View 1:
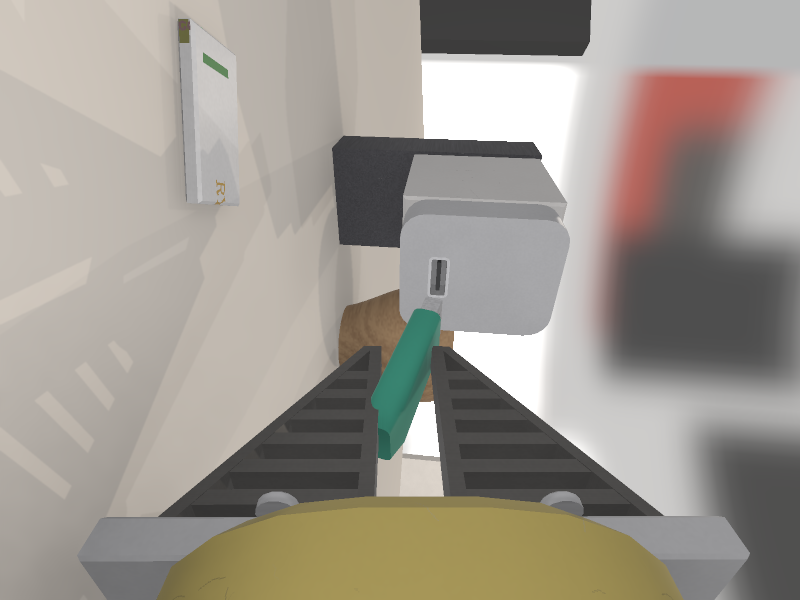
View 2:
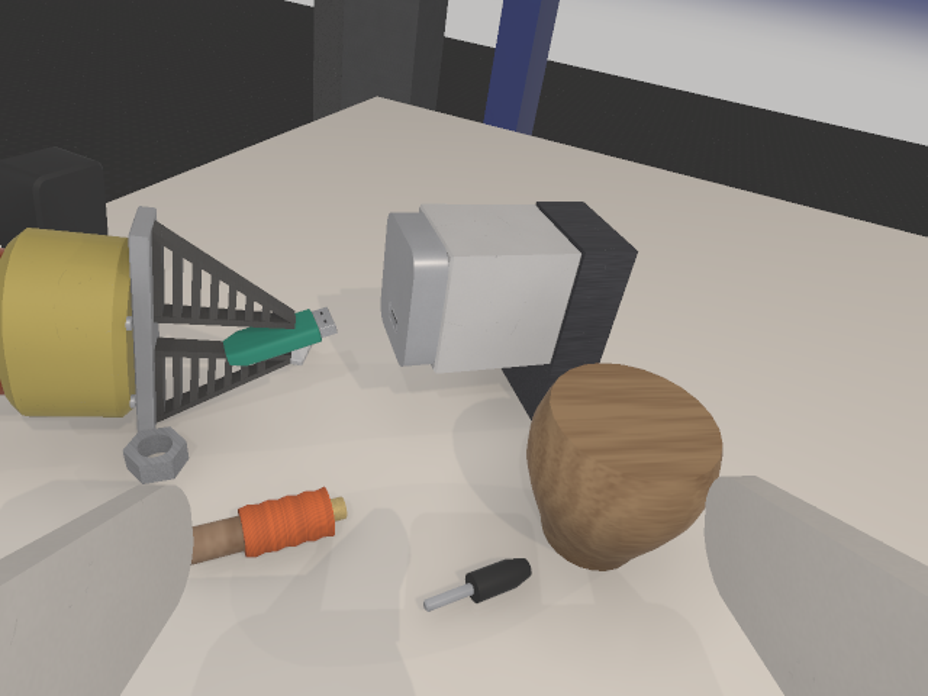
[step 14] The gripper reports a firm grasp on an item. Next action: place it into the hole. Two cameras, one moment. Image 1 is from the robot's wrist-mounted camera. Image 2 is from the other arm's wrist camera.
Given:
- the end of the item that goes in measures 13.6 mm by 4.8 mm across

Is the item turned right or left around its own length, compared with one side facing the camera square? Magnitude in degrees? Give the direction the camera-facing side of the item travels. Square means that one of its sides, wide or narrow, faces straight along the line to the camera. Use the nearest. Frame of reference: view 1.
Left, 15.0 degrees
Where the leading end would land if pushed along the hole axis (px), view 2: (391, 316)
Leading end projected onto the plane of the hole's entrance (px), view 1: (436, 272)
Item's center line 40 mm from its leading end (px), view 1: (383, 432)
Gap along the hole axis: 25 mm
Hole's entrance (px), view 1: (438, 278)
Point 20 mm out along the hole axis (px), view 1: (436, 312)
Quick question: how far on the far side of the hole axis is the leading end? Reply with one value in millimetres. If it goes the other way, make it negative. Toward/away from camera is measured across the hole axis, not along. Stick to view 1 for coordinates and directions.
-2
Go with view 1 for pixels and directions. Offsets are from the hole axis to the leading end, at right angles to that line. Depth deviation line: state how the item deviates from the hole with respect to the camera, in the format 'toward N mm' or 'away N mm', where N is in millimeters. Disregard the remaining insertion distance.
toward 2 mm
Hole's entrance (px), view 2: (392, 317)
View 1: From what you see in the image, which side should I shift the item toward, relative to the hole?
The right
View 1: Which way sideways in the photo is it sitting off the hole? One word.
left
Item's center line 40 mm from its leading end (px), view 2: (233, 350)
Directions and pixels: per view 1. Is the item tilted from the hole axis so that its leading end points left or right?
Right
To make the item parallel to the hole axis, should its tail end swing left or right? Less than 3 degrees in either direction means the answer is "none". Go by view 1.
Right
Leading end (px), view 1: (433, 315)
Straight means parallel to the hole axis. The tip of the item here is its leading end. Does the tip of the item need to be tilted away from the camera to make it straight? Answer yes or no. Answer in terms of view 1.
yes
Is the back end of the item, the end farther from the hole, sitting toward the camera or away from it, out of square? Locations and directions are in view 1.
Away from it
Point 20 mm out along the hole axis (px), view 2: (345, 320)
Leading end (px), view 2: (332, 319)
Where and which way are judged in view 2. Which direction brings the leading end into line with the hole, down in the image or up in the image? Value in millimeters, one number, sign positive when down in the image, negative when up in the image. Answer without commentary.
0
